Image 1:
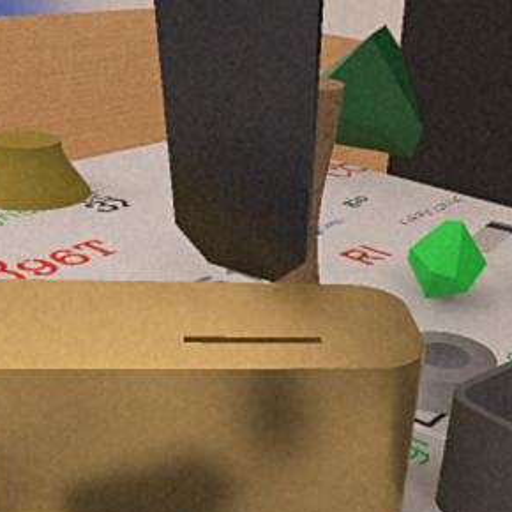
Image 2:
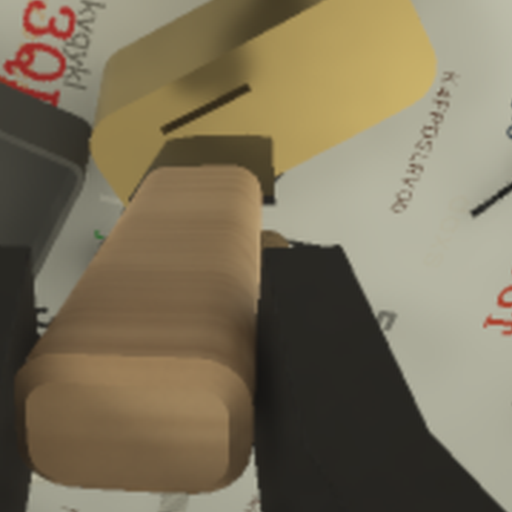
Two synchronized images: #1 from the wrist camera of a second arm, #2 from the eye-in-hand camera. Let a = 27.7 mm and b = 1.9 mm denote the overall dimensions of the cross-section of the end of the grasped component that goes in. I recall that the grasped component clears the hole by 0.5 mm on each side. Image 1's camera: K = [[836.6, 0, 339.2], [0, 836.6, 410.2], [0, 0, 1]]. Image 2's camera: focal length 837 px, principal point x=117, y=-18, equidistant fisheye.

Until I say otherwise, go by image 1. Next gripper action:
Swing the grasped component's back end 18° away from the viewer, pivoting on its tip. Twist it 27° anticlockwise, as seen from its back end. Move the grasped component 2.7 mm to the right and 3.2 mm toward the viewer. Then slide it straight in.
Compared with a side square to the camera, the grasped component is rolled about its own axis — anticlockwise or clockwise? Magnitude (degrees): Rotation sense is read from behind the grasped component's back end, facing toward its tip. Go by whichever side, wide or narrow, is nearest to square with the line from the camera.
Clockwise, 25°
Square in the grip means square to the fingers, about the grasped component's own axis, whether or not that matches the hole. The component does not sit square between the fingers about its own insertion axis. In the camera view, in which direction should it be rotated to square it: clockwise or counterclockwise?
Clockwise
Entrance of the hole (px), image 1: x=253, y=340
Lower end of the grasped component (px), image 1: x=242, y=271
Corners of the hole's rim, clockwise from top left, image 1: x=183, y=336, x=320, y=337, x=322, y=343, x=183, y=342
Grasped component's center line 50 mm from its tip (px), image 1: x=236, y=27
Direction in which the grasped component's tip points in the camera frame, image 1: [-0.07, 0.64, 0.77]
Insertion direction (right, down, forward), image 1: [-0.08, 0.85, 0.52]
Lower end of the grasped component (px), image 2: x=221, y=136
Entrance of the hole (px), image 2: x=205, y=109
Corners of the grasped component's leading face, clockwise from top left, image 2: x=195, y=135, x=247, y=134, x=247, y=137, x=195, y=139
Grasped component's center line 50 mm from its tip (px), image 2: x=209, y=177
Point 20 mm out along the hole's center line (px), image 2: x=208, y=142
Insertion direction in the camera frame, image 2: [0.05, -0.29, 0.96]
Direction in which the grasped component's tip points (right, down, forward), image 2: [0.17, 0.01, 0.98]
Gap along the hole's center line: 13.8 mm
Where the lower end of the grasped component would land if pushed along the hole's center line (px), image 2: x=218, y=114
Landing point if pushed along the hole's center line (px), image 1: x=240, y=332
